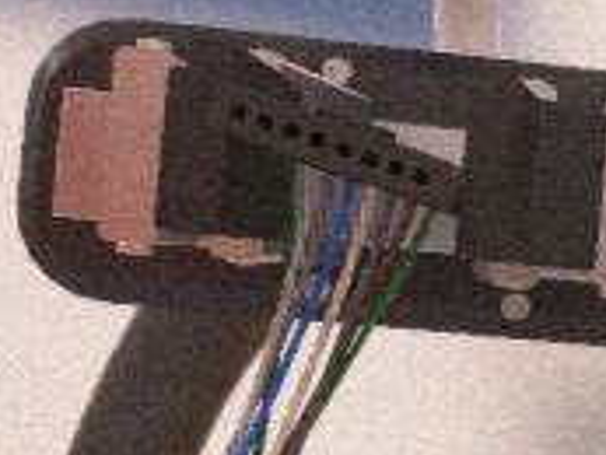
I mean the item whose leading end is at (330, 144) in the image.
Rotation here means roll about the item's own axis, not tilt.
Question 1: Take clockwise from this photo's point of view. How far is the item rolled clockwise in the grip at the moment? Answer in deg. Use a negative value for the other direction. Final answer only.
14
